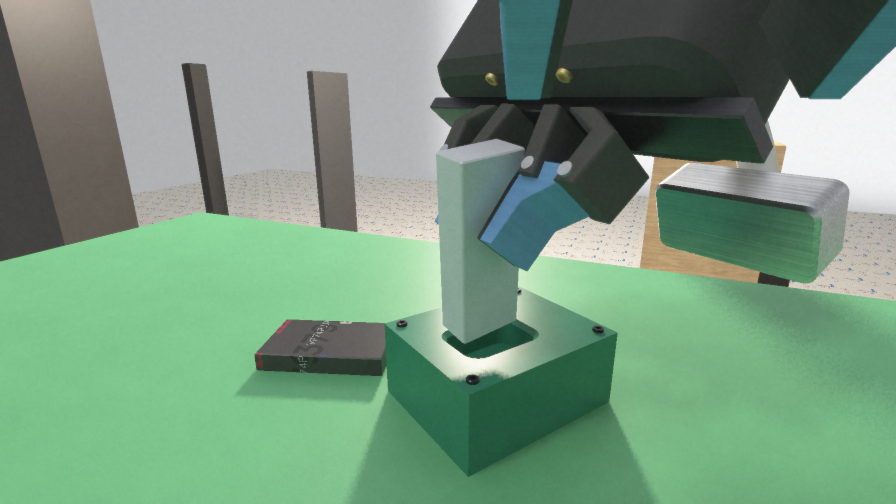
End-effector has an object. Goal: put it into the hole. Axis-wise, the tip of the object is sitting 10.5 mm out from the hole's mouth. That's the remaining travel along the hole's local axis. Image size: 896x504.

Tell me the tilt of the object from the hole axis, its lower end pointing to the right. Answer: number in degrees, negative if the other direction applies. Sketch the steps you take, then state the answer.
Lower end at (479, 322)
50 mm back along its center line: (480, 198)
If it were straight, that would be at (482, 191)
The difference has a component of 1.3 px to the left
At about 2.98 px/mm, that's 1.3 / 2.98 = 0.4 mm
Its tail end leans asin(0.4 / 50) = 0° that way
So: 0
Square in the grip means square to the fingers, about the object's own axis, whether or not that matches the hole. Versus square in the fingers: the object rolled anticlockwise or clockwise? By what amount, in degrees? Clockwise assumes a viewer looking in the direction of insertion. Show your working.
Across its lower end, its midline runs from (453, 334) to (504, 311)
Square in the fingers, that would run from (453, 334) to (504, 311)
So it's rolled about 0°
So: 0°
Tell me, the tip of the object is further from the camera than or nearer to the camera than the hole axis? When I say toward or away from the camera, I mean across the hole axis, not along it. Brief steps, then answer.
Lower end at (479, 322), hole at (490, 334)
Gap along the axis ≈ 10.5 mm
Pushed straight in, it lands at (479, 347)
Its miss has a component of 12.9 px nearer to the camera
Scale that way ≈ 1.24 px/mm
Offset = 12.9 / 1.24 = 10.4 mm
So: Nearer
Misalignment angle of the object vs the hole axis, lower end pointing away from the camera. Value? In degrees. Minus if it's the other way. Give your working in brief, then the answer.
If it were straight, the object would be seen about 63° from end-on
It's seen about 53° from end-on
Its tail end leans 63 - 53 = 10° nearer to the camera, so its lower end points further from the camera
So: 10
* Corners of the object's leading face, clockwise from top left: (443, 325), (493, 303), (515, 320), (464, 344)
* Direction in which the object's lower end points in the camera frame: [0.02, 0.88, 0.47]
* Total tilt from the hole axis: 10°
